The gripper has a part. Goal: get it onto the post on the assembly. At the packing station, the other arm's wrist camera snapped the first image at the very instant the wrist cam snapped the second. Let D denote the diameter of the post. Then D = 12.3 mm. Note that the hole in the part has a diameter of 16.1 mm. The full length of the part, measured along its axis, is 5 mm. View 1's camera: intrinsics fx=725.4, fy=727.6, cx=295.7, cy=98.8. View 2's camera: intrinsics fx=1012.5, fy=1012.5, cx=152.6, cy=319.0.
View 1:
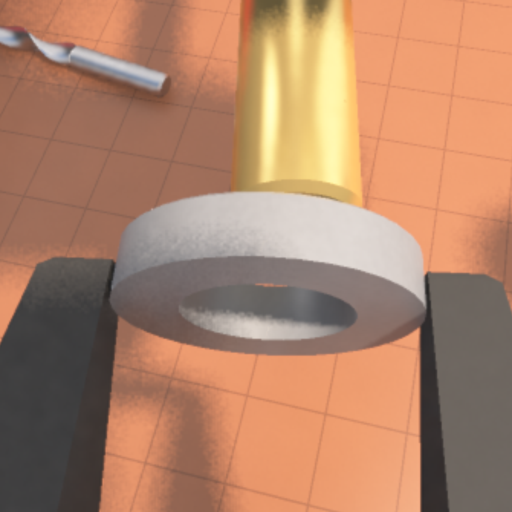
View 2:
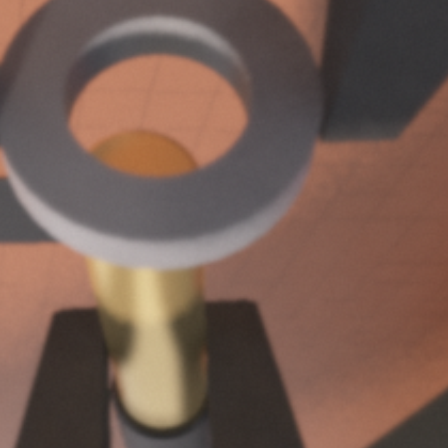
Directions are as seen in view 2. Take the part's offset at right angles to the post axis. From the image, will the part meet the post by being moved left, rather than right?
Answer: Yes
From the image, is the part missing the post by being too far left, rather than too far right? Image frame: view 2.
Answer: No
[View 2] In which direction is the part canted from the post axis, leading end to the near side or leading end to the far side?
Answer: far side
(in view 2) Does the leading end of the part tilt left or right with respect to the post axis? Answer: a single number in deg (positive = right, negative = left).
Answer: -2.0
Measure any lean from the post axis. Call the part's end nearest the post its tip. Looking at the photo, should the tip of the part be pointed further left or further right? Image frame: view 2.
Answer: It should be pointed further right.
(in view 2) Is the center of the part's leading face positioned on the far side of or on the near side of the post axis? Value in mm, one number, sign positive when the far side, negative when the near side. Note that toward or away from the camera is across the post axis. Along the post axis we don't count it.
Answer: 3.7
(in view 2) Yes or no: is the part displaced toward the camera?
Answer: No
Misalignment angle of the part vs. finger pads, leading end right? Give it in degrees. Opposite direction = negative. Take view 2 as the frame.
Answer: 0.0
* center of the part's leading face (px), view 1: [271, 257]
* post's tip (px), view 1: [296, 216]
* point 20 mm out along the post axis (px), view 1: [296, 459]
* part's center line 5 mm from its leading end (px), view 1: [268, 309]
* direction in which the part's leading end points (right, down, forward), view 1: [0.04, -0.83, 0.55]
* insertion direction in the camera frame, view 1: [0.00, -0.85, 0.53]
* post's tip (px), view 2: [135, 181]
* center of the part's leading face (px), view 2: [158, 129]
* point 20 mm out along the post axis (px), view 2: [115, 37]
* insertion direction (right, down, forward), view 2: [0.05, 0.40, 0.91]
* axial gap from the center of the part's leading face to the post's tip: 2.4 mm
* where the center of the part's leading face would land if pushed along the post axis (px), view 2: [159, 144]
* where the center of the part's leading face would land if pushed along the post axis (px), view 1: [271, 232]
